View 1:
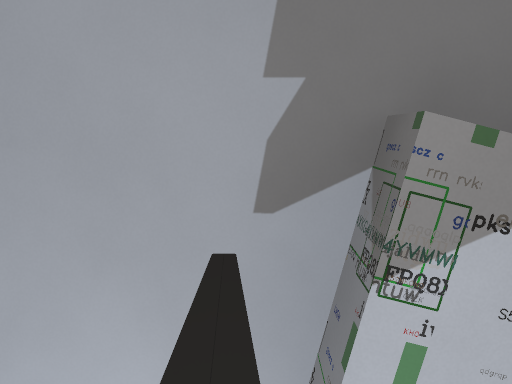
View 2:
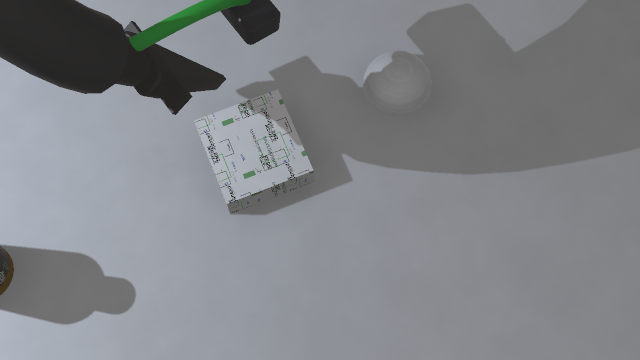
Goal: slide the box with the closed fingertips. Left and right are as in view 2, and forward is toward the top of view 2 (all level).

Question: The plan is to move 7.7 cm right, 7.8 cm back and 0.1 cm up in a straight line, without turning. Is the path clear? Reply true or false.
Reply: false
